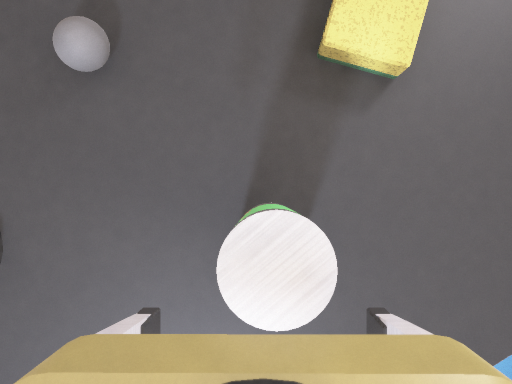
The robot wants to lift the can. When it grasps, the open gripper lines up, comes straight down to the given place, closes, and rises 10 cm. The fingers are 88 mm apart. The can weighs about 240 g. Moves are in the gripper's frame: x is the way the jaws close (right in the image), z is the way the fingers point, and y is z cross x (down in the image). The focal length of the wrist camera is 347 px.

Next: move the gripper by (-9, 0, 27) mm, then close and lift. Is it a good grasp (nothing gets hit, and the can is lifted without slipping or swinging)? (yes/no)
no

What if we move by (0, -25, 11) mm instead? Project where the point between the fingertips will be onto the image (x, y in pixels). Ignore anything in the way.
(262, 264)

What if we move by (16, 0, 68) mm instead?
(288, 286)
